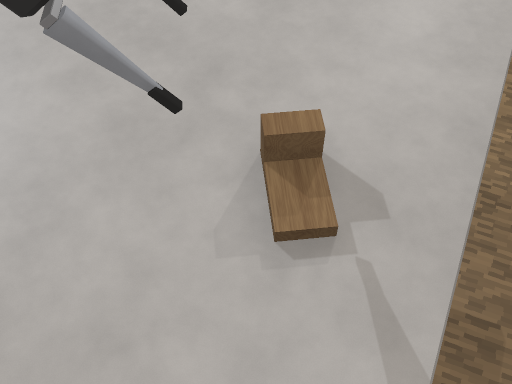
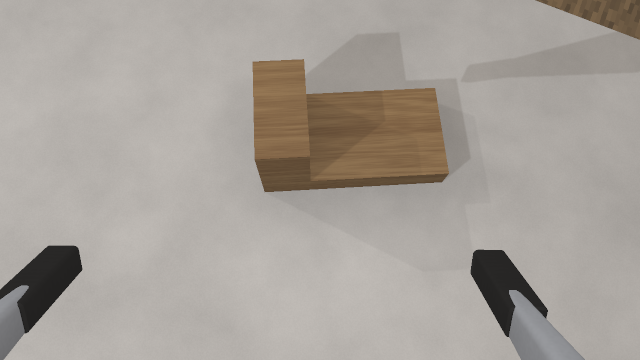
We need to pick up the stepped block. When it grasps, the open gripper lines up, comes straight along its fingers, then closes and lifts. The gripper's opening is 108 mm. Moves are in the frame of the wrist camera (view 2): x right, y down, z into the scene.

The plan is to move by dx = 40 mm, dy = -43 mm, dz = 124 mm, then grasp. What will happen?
A finger hits the stepped block on the way in.

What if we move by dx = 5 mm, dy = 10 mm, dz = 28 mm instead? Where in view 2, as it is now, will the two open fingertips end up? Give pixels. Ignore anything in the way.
(138, 275) and (459, 278)

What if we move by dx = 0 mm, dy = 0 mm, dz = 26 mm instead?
(120, 245) and (446, 248)

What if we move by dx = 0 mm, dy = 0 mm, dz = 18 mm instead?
(109, 248) and (453, 252)

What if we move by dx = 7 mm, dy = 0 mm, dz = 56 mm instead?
(171, 234) and (444, 237)

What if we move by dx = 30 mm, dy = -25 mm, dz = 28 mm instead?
(211, 169) and (532, 173)
